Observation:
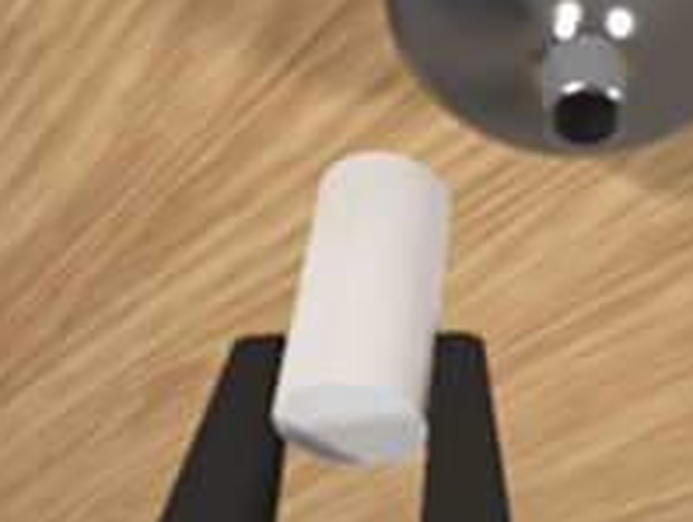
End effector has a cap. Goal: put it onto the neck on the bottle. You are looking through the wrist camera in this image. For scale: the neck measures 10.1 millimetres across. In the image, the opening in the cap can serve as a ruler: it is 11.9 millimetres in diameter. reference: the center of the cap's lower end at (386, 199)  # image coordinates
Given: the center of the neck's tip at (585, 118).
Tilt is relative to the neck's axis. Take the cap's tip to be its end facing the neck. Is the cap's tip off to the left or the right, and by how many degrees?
The right, 2°

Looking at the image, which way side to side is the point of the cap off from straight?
Right
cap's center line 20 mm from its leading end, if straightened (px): (371, 344)
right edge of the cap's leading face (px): (451, 203)
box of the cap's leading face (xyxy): [320, 150, 451, 242]
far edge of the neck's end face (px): (581, 150)
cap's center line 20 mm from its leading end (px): (364, 341)

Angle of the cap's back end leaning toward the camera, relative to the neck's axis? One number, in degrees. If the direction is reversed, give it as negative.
1
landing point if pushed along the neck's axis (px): (394, 122)
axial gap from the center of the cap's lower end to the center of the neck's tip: 1.23 cm

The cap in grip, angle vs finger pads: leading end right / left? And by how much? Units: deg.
2 degrees right
